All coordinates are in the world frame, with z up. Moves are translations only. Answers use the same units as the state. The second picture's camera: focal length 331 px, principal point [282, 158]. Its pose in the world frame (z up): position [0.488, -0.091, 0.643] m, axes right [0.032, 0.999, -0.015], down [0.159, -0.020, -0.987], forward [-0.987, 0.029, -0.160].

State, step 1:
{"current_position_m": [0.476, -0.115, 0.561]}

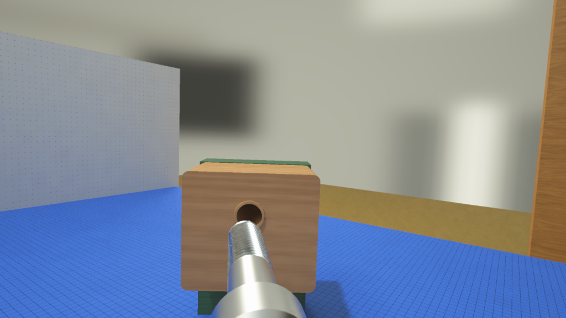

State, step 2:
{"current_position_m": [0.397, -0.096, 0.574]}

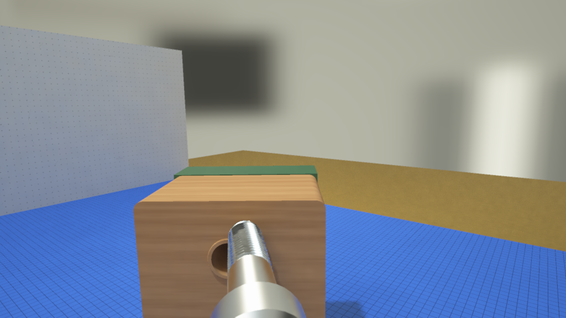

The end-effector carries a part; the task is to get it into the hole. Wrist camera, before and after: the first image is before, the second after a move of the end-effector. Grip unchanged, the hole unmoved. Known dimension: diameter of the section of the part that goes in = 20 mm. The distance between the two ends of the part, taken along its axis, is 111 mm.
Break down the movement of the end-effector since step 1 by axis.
[-0.079, 0.019, 0.013]
